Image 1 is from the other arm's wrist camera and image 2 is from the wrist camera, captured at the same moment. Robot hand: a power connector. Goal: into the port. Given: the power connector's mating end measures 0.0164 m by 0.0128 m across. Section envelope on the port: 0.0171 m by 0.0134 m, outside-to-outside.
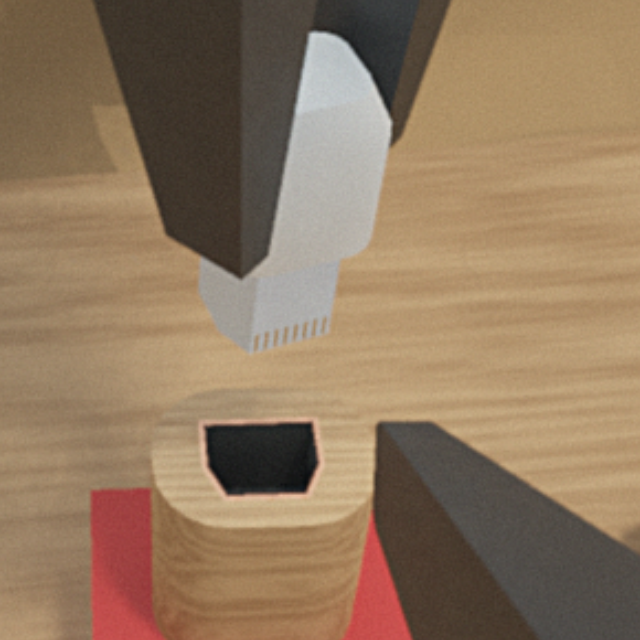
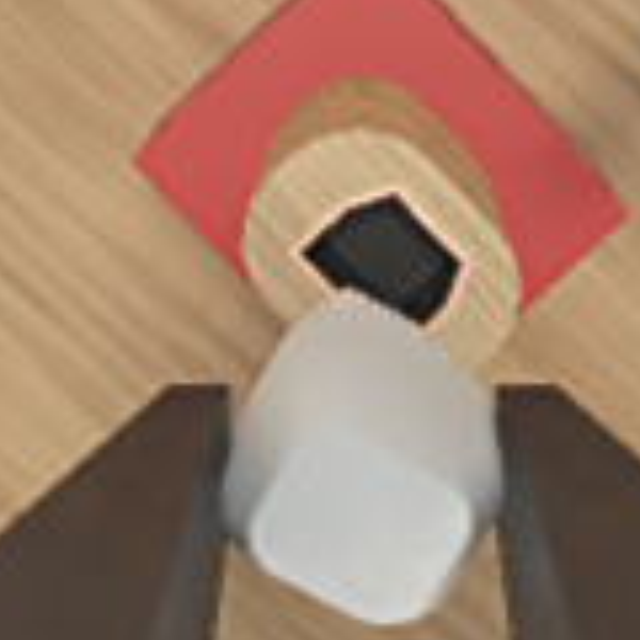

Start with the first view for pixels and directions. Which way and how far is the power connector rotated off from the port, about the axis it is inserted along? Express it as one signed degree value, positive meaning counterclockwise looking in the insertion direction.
+17°
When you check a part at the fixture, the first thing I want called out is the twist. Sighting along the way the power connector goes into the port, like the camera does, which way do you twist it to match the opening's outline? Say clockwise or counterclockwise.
clockwise
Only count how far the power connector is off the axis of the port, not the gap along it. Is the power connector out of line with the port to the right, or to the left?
left
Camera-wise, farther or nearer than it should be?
Farther
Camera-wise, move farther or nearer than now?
Nearer
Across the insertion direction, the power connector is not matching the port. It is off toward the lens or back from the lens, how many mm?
Back from the lens, 3.3 mm.
